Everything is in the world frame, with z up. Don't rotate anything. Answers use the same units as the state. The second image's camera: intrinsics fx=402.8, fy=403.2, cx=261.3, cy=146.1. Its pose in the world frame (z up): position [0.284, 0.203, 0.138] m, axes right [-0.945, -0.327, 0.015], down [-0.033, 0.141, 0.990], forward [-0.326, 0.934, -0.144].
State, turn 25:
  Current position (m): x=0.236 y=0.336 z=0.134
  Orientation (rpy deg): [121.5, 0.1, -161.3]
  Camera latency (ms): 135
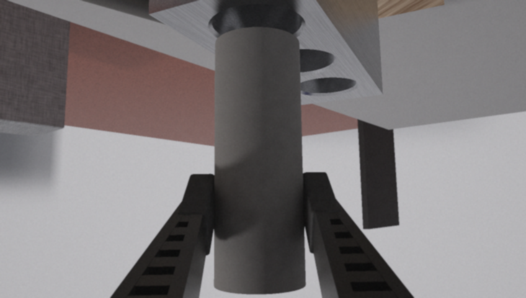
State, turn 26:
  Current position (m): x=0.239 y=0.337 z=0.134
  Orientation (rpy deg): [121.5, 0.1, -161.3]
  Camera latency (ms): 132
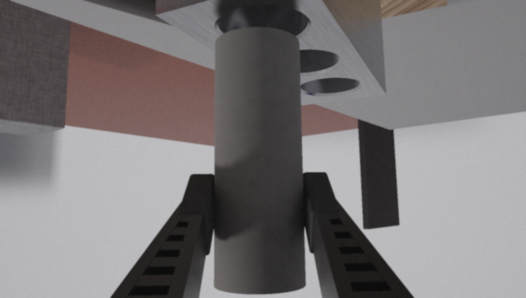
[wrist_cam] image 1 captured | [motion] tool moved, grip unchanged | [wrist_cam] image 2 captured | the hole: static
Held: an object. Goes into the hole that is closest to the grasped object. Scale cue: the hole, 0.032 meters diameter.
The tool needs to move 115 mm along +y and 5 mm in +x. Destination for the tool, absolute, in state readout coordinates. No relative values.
x=0.244 y=0.452 z=0.134
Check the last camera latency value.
132 ms
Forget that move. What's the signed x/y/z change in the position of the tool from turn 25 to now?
x=0.003 y=0.001 z=0.000
